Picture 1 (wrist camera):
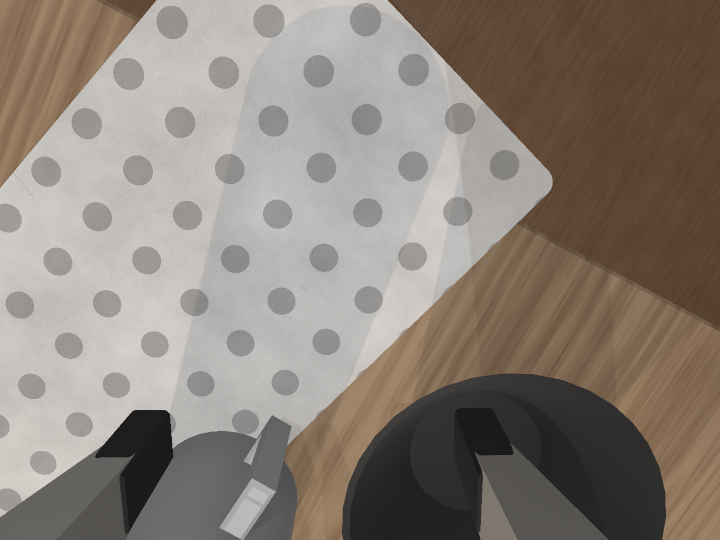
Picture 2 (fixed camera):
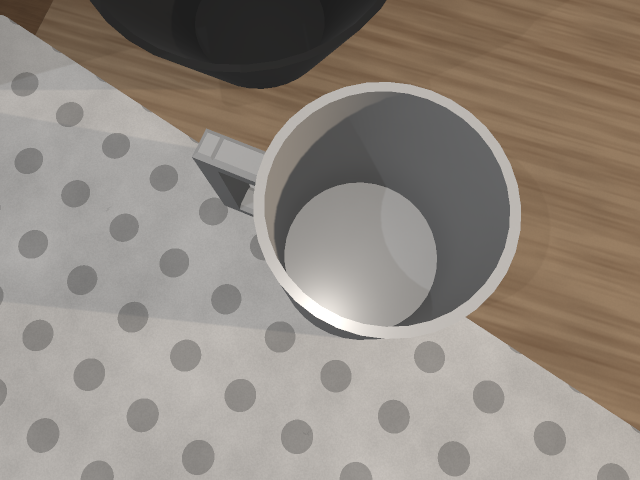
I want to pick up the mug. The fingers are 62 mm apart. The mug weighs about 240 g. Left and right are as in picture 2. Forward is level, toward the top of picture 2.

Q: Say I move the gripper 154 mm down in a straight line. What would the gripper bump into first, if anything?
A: Nothing
